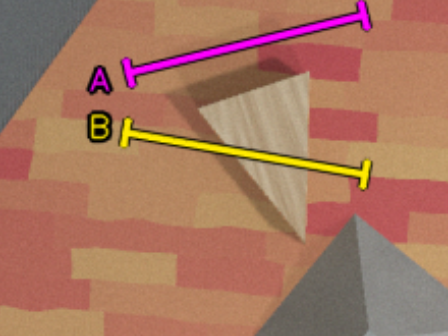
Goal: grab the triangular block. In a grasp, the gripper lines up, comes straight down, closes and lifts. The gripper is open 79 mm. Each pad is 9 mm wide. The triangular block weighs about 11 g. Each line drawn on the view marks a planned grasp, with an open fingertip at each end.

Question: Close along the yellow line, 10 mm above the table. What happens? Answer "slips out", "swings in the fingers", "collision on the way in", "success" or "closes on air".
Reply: success
